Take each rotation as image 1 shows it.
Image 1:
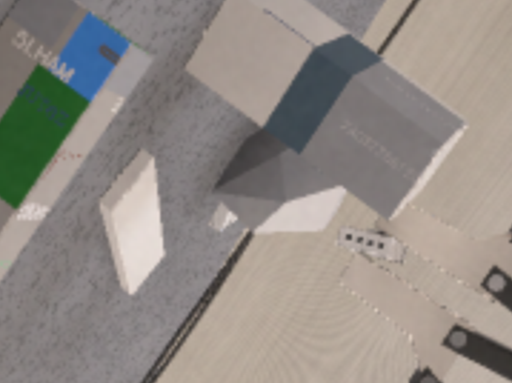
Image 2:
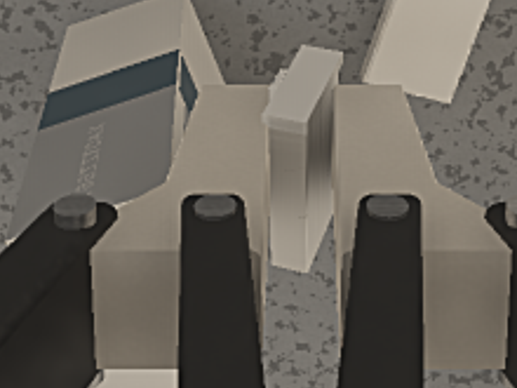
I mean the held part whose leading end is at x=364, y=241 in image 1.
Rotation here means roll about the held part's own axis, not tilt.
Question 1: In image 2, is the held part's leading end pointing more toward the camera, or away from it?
away
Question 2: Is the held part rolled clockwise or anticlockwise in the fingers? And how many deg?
anticlockwise, 18°
